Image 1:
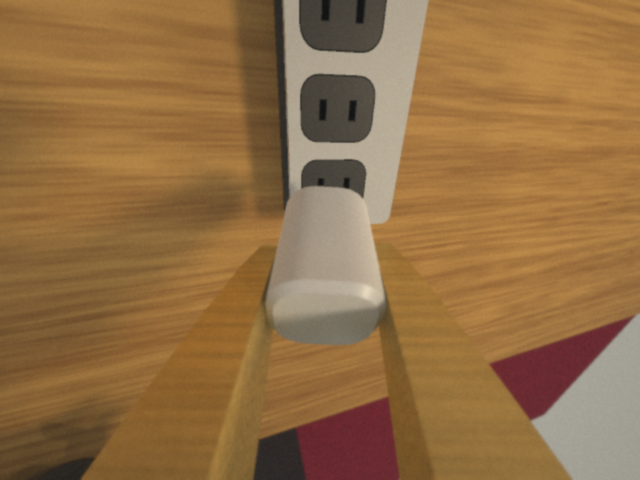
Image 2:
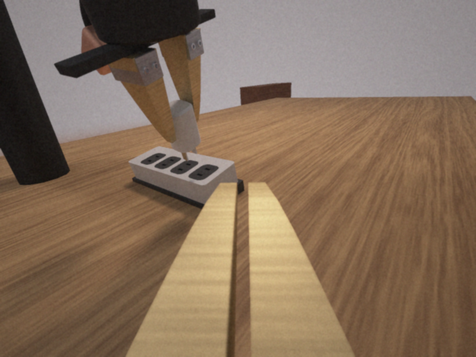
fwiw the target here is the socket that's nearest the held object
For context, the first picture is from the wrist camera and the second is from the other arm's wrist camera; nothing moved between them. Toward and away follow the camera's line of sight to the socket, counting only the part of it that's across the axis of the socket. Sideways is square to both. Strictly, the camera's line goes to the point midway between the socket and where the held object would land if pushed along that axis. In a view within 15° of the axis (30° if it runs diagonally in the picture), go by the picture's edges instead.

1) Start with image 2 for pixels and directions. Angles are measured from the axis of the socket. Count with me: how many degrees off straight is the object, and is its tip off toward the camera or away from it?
15 degrees, away from the camera.

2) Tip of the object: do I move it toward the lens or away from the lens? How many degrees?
Toward the lens, 15°

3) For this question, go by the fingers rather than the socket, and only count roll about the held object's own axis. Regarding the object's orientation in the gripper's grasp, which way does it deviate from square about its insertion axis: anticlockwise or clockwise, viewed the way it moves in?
Clockwise

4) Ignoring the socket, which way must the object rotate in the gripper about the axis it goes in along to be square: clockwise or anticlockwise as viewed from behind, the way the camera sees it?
anticlockwise

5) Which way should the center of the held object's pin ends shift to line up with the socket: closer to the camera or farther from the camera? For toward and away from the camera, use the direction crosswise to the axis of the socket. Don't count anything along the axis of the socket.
Farther

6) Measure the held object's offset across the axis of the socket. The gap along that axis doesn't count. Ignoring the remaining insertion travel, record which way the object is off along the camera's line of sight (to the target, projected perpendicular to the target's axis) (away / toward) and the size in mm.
Toward, 1.3 mm

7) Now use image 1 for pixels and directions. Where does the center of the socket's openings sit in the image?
(333, 186)

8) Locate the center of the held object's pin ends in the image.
(325, 193)

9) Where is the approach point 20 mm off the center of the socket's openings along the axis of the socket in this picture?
(342, 200)

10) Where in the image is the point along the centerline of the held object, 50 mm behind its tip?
(324, 300)

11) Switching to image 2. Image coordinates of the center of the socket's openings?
(203, 171)

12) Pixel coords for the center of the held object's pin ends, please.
(190, 156)

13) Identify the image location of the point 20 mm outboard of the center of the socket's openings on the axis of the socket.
(198, 155)

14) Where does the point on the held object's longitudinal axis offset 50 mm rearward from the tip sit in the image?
(176, 112)

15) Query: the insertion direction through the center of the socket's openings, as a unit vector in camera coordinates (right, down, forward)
[0.17, 0.84, 0.52]

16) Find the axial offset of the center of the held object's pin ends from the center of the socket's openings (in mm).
22.0 mm

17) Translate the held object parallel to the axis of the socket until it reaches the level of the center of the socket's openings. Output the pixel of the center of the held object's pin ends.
(196, 174)

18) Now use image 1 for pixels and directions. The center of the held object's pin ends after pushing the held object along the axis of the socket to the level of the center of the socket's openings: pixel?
(318, 178)
